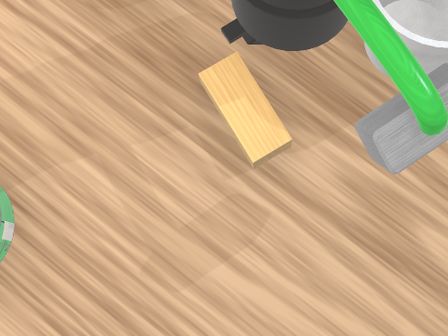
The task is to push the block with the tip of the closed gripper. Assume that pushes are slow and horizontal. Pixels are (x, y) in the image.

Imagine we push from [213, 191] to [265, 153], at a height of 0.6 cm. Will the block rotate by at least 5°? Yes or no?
Yes
